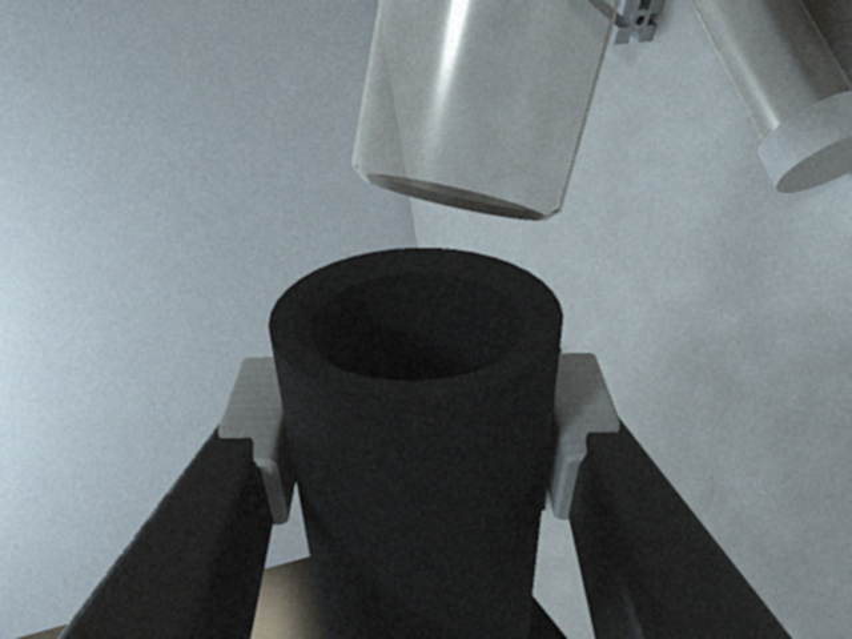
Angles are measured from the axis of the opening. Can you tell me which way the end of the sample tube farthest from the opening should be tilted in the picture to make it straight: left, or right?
Left
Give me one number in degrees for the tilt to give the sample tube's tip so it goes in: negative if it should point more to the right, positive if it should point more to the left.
-13.1°
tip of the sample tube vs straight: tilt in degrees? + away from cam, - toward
-13.3°
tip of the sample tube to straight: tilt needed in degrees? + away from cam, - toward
+13.3°
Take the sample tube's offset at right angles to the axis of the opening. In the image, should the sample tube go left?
Yes
